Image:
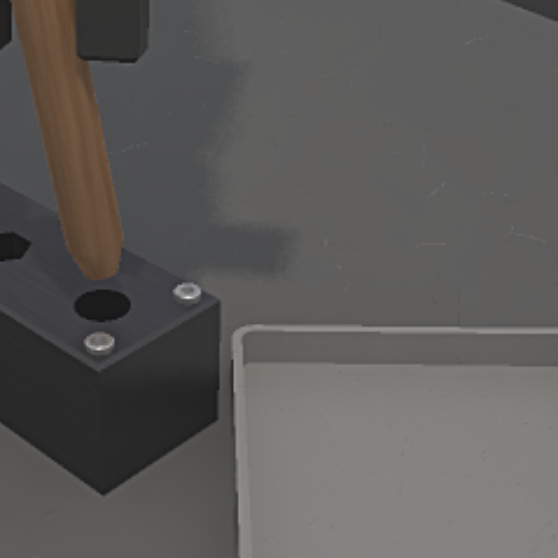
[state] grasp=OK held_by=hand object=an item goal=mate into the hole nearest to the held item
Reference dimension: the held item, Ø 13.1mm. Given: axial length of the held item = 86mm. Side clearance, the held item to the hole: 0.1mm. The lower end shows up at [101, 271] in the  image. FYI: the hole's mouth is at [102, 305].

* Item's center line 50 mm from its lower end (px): [57, 64]
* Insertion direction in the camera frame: [0.02, 0.84, 0.54]
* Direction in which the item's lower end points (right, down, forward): [0.17, 0.85, 0.49]
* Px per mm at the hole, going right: 4.3
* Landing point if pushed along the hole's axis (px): [102, 305]
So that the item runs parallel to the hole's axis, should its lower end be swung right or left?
Left
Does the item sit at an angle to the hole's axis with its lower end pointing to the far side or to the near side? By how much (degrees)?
Near side, 3°
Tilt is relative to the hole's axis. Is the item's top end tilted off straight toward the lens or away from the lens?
Away from the lens, 3 degrees.
